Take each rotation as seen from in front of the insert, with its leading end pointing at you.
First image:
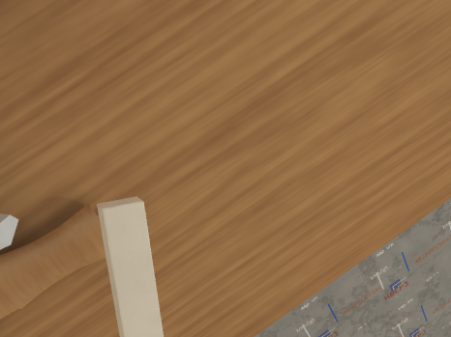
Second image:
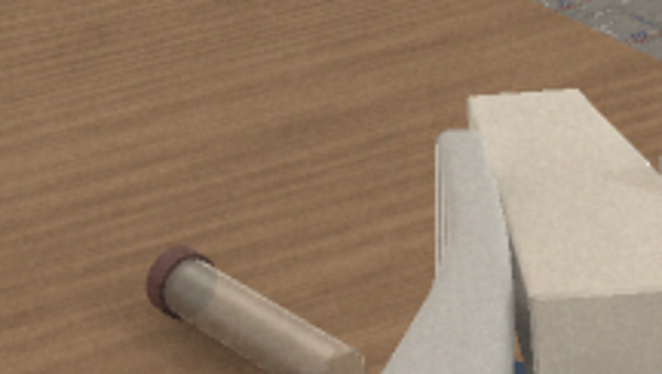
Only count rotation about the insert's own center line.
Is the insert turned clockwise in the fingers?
Yes
